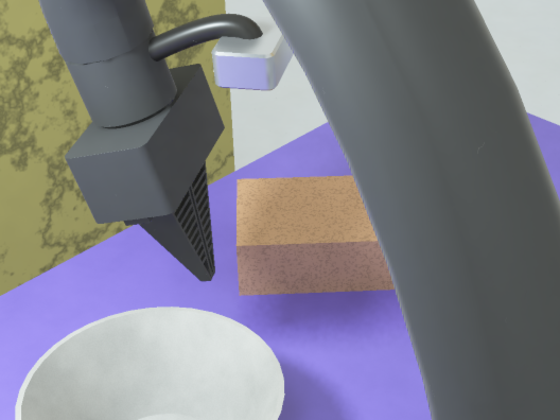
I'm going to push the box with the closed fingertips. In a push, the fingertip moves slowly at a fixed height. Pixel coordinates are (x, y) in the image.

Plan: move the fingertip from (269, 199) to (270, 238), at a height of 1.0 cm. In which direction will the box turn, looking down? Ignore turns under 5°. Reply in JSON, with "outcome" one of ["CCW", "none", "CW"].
{"outcome": "CCW"}
